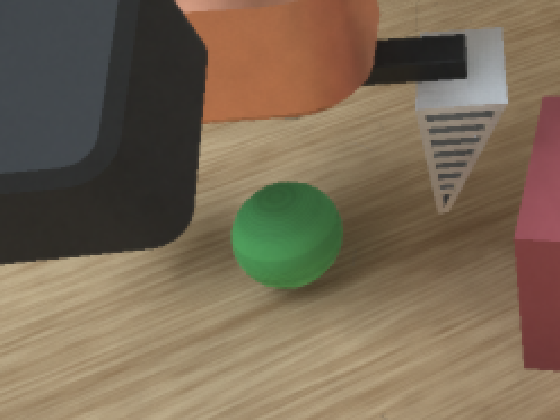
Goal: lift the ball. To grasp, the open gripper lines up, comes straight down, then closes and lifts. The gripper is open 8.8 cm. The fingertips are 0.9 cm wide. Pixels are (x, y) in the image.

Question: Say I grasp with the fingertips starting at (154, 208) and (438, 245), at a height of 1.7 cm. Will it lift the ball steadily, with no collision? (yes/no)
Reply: yes
